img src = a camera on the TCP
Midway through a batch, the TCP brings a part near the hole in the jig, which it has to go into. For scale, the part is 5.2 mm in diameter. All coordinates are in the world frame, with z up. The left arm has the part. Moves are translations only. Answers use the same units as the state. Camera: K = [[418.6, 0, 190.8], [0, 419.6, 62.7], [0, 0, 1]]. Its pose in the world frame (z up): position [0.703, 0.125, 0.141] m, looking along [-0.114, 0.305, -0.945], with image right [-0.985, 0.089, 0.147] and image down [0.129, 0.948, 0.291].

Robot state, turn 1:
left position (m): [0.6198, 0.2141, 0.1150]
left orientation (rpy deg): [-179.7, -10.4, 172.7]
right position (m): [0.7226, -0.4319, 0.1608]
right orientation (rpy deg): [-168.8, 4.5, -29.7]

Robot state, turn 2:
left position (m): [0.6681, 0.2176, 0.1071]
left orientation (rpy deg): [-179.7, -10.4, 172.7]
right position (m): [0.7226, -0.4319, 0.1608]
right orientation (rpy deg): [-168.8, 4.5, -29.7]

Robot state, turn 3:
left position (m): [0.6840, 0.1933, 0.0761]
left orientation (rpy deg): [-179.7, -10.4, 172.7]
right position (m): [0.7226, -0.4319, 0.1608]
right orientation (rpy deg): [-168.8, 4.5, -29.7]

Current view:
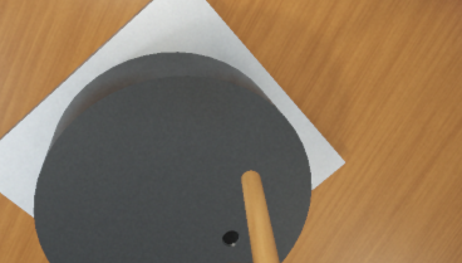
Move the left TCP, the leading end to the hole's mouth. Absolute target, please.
[0.6866, 0.2305, 0.0548]
